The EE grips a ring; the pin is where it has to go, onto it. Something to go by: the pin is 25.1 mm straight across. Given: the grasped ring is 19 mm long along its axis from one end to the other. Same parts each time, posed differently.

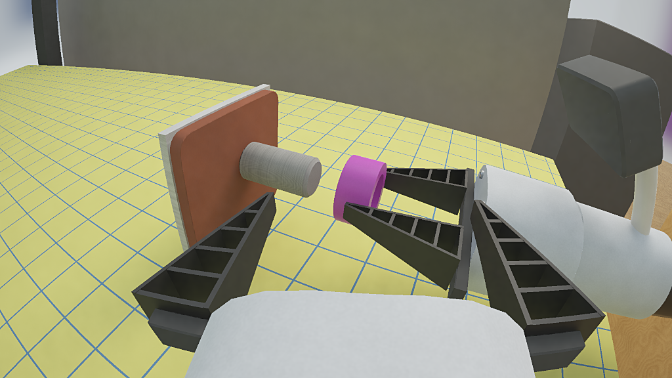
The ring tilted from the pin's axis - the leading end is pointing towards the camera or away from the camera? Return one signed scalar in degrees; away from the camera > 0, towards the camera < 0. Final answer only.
0
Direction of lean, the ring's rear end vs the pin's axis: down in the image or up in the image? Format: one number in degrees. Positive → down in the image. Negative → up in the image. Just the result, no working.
0

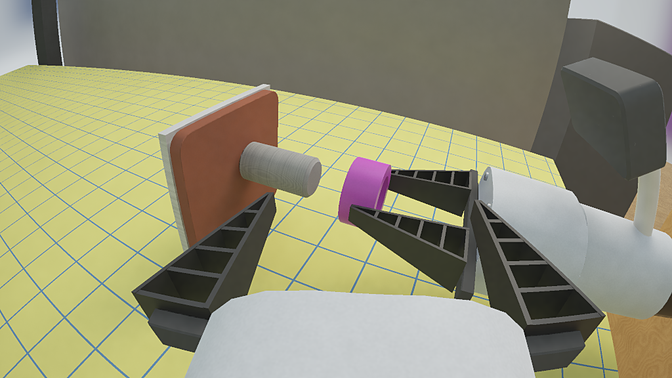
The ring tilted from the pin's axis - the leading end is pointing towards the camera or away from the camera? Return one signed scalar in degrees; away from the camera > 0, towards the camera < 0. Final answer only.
0
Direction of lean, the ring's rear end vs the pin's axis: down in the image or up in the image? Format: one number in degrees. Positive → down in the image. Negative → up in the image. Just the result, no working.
0

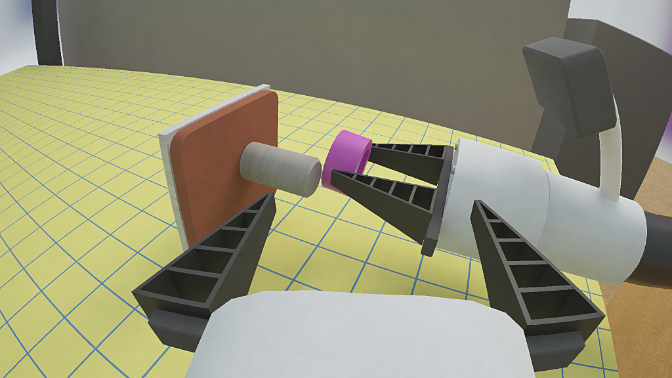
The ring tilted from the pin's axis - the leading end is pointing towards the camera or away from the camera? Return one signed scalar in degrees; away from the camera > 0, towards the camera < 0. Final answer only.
-4
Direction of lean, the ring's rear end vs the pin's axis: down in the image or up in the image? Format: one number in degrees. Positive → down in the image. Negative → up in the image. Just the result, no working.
6

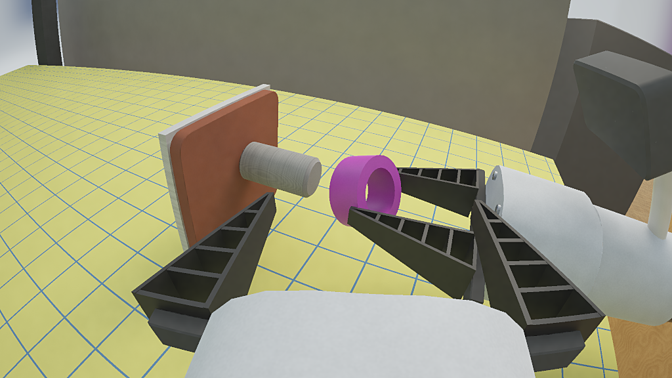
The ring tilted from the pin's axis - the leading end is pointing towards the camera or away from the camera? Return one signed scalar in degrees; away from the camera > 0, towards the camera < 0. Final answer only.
29
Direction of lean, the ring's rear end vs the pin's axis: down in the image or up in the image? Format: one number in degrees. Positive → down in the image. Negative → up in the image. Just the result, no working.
-10

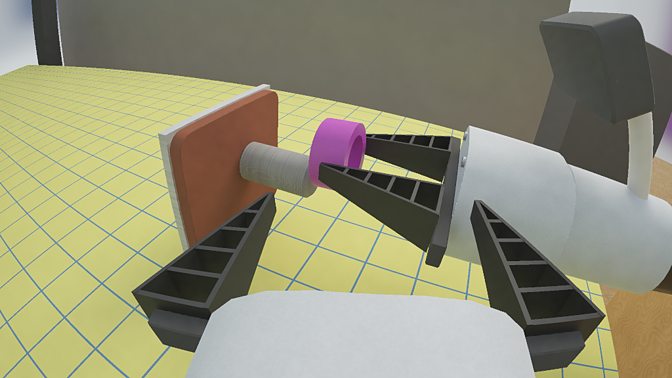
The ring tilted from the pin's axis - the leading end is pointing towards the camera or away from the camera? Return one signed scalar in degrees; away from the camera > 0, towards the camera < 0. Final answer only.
2
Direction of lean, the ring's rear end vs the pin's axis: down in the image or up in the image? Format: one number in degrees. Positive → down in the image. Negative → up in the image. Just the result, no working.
-3

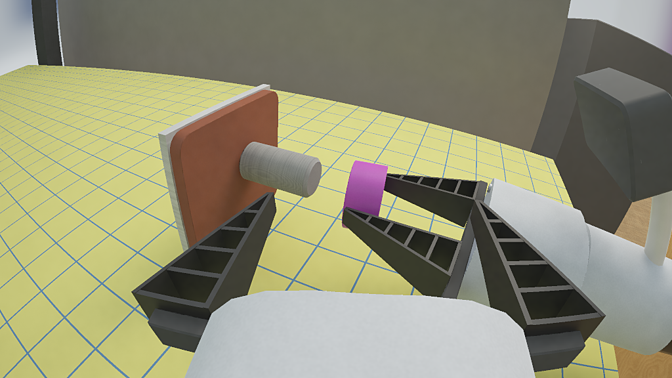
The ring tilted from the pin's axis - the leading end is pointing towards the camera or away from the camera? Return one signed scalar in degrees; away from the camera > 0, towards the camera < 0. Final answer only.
-7
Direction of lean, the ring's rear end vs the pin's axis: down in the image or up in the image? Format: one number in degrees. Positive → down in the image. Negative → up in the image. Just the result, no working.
-5

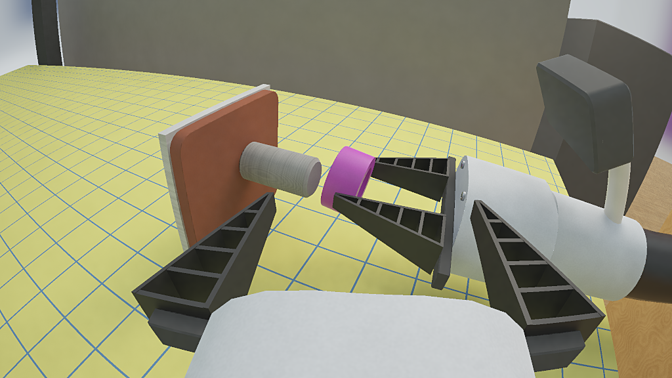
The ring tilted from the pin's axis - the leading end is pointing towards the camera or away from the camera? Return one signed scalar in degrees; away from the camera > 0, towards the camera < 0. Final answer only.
-5
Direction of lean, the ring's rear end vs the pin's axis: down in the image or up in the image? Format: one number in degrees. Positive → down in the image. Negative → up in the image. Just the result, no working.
7

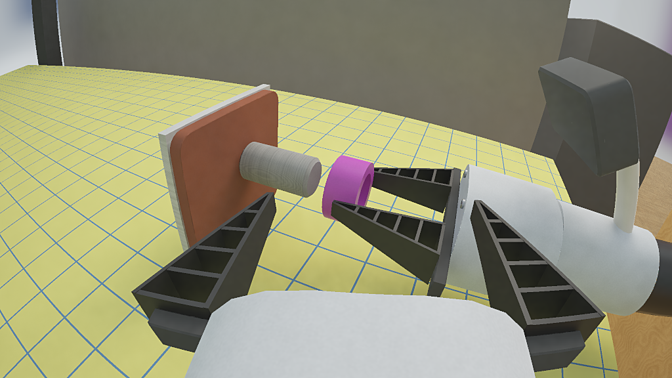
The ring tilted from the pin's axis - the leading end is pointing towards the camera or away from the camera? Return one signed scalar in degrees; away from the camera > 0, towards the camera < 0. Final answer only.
0
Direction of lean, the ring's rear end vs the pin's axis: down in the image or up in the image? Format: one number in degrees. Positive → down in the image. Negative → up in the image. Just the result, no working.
0
